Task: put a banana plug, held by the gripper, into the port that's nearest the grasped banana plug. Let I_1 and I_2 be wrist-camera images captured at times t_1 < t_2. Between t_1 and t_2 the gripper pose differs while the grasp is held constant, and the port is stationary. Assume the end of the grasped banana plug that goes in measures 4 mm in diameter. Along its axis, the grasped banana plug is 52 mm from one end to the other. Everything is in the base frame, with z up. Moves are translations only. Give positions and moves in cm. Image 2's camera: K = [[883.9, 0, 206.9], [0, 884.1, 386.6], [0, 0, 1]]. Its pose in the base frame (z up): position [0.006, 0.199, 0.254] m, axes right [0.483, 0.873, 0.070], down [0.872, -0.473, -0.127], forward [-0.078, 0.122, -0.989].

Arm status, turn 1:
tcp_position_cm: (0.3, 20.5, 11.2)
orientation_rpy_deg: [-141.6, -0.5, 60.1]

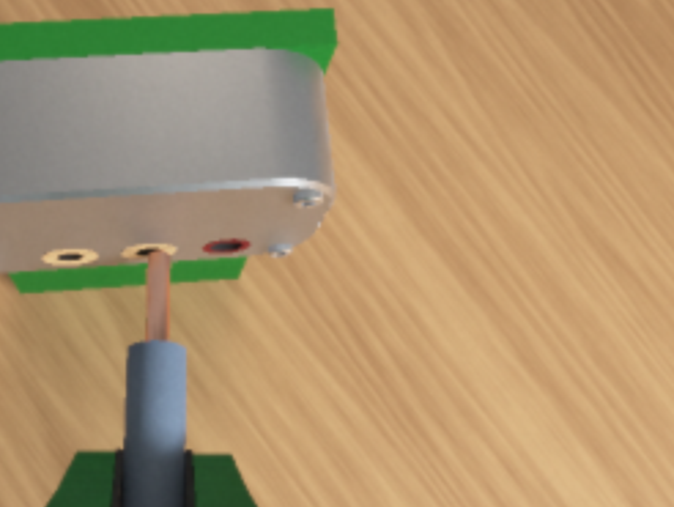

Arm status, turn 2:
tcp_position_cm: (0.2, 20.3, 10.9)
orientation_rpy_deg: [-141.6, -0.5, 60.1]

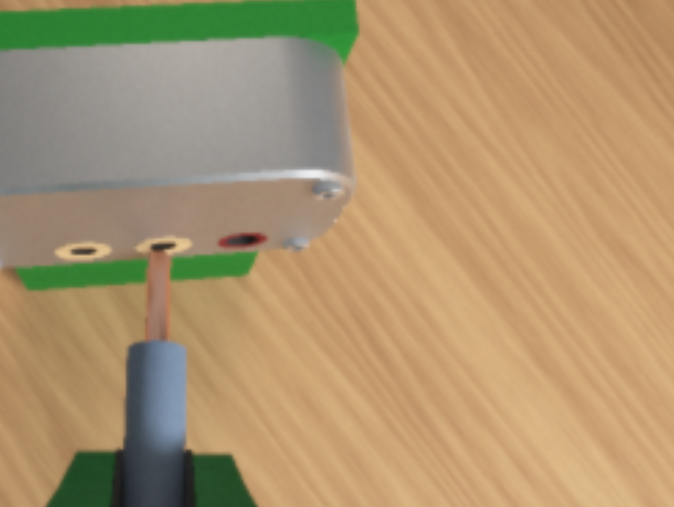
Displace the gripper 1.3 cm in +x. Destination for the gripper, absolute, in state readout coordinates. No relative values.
(1.5, 20.3, 10.9)
